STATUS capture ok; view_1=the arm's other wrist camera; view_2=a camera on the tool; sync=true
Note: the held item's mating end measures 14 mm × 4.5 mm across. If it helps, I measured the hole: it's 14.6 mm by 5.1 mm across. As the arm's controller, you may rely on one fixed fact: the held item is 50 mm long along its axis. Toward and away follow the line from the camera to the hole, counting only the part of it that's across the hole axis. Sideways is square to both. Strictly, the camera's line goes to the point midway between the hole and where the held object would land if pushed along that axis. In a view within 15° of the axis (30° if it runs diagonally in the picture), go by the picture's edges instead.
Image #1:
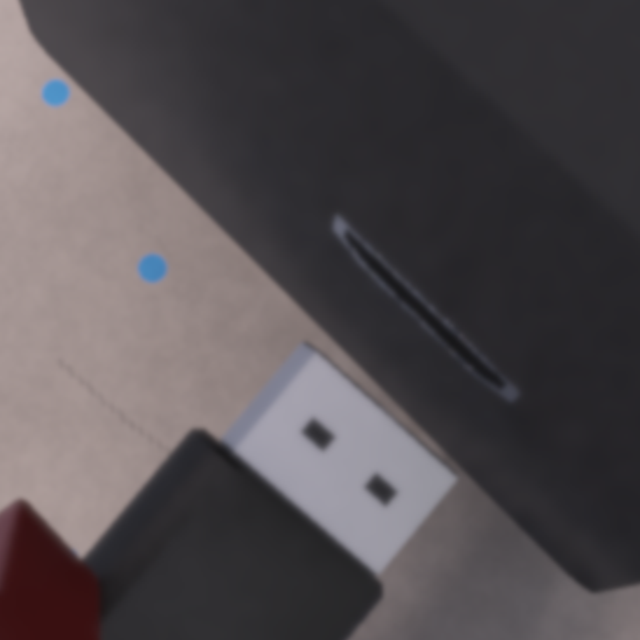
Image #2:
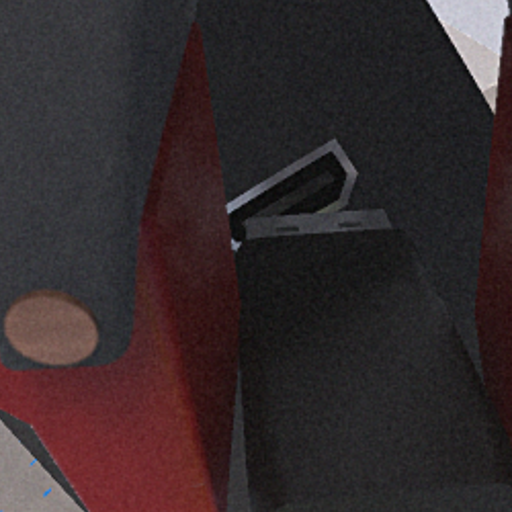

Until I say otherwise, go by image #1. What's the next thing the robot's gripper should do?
Tilt the held item's tail end 6° up in the image and 5° toward the camera, pivoting on its tip. Roll it 30° counterclockwise, as seen from its tail end. Move the held item 2.3 mm up in the image and 2.6 mm toward the camera. Then slide it straight in.

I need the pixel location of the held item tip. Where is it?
(376, 403)

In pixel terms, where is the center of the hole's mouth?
(422, 310)

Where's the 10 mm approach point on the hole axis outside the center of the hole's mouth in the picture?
(317, 413)

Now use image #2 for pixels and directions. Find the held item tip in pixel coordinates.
(315, 232)

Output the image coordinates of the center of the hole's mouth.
(287, 203)

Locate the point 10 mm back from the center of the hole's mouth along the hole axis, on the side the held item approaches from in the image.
(281, 234)

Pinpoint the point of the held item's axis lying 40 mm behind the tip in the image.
(372, 447)

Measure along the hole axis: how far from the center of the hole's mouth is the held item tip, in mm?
6.3 mm

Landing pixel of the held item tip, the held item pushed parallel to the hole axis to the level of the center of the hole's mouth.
(317, 213)

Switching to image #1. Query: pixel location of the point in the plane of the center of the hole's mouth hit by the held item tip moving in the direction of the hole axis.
(441, 339)
